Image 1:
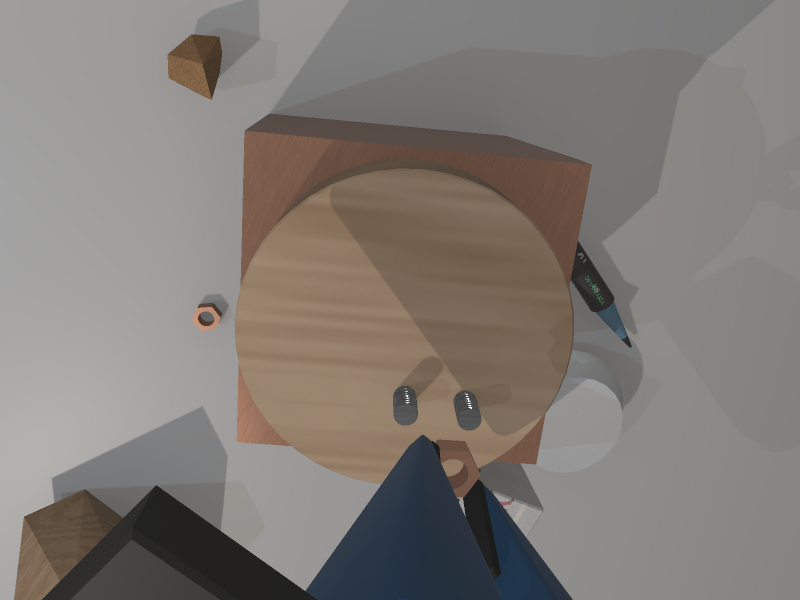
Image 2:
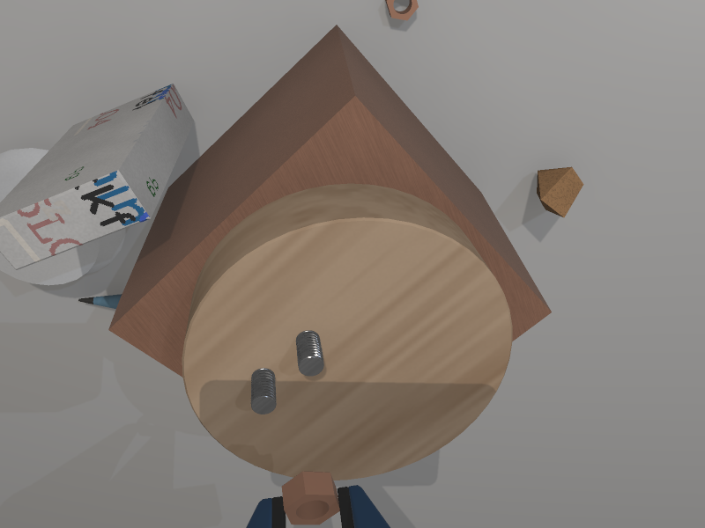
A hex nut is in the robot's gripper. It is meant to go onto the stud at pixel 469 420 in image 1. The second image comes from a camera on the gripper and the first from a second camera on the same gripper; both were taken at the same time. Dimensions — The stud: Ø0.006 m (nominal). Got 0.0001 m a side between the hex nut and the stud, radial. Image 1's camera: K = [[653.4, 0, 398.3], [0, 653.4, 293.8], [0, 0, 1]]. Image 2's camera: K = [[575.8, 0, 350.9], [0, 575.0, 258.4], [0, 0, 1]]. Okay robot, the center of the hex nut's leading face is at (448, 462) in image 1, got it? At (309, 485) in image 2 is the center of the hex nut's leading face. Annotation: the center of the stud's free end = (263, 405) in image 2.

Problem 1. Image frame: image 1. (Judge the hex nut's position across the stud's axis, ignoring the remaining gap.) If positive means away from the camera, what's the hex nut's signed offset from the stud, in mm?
-6.3 mm

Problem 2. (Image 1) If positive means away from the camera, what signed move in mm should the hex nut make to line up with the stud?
+6.3 mm

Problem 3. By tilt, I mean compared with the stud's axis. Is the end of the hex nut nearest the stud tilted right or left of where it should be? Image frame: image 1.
left

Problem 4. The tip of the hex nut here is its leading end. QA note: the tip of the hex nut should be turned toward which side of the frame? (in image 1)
Right

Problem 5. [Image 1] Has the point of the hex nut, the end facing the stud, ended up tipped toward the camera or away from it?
Away from it

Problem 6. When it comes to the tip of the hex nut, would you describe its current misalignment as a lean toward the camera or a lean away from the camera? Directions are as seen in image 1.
Away
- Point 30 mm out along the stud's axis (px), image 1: (488, 495)
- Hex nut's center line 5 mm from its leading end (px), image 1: (452, 474)
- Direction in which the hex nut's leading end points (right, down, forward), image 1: [-0.07, -0.21, 0.98]
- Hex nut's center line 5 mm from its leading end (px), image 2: (312, 509)
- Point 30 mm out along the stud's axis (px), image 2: (265, 519)
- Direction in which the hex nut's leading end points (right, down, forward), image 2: [-0.18, -0.57, 0.80]
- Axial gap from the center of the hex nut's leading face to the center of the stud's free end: 25.6 mm
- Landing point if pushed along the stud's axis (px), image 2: (300, 394)
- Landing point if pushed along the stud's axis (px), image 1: (438, 402)
